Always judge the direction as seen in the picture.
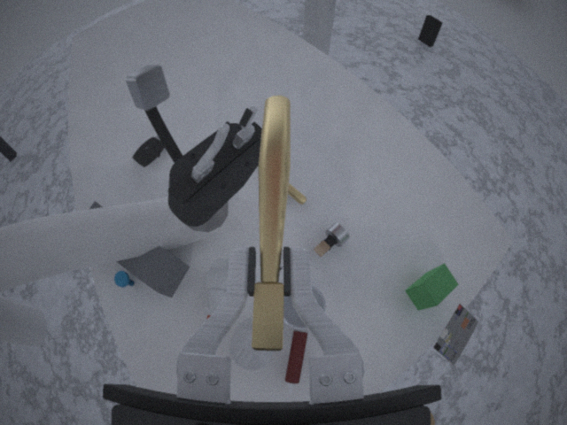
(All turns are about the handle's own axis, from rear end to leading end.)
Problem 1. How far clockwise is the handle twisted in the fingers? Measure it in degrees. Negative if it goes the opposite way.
-4.4
